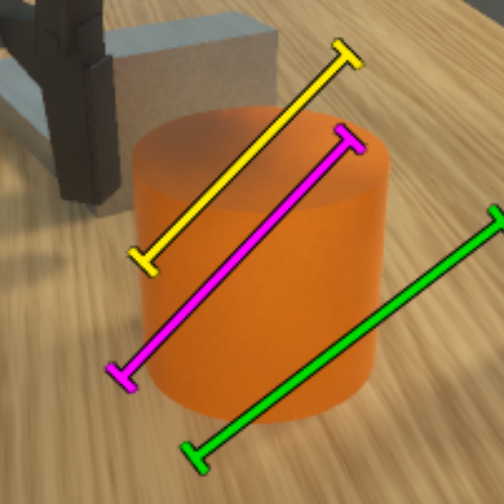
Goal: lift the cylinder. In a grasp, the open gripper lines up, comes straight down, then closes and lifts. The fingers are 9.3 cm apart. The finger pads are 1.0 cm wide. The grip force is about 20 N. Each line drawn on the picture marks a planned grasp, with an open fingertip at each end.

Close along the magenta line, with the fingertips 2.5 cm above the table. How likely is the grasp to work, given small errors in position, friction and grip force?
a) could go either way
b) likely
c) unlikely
b
